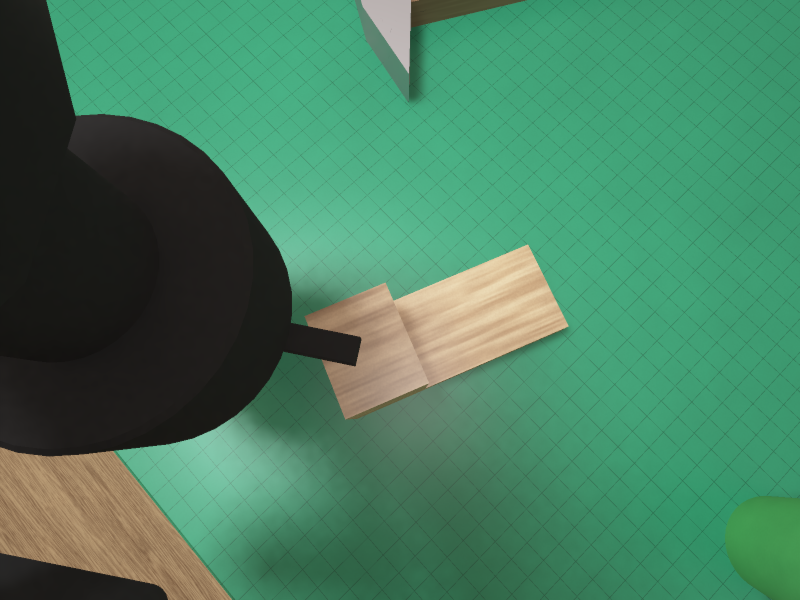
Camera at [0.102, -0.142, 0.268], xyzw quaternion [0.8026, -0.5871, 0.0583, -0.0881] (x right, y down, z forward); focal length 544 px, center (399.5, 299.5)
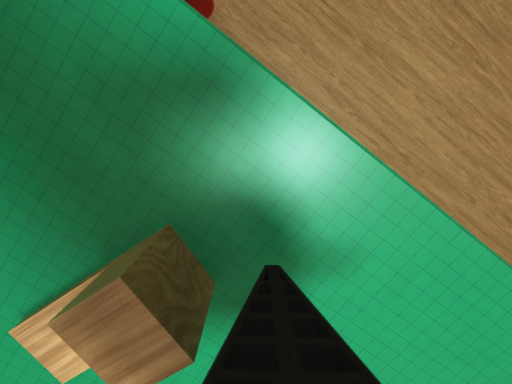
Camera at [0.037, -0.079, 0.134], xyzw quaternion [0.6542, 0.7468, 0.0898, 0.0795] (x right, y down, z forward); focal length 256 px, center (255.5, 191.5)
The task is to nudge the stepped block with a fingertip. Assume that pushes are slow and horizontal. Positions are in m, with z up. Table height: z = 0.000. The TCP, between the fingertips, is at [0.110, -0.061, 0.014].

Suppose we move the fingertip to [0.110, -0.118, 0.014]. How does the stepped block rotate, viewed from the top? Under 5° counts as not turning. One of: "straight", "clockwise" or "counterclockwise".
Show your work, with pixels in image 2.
The push goes from [271, 275] to [162, 262].
In image 2, it goes mostly left.
The center of mass is at [127, 307]. Projected to the push's height, it's at [132, 300].
The push's line passes above the center of mass.
Pushing left, above the center of mass, turns it counterclockwise.
Answer: counterclockwise
